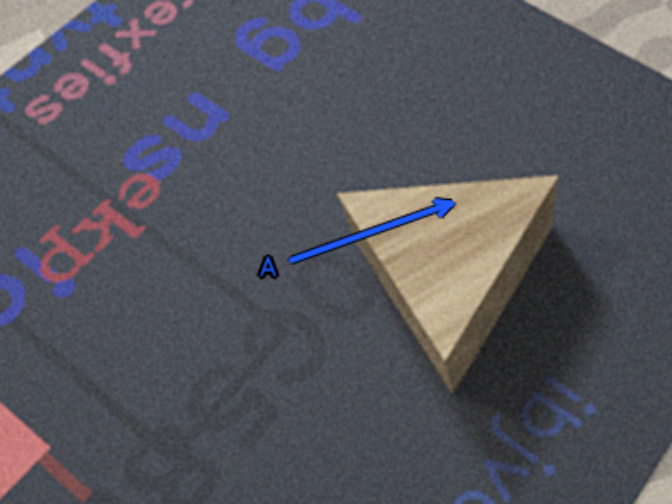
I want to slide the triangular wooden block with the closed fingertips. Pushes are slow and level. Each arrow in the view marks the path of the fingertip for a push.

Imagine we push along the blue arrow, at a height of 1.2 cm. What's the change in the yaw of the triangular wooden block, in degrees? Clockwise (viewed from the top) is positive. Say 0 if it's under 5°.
59
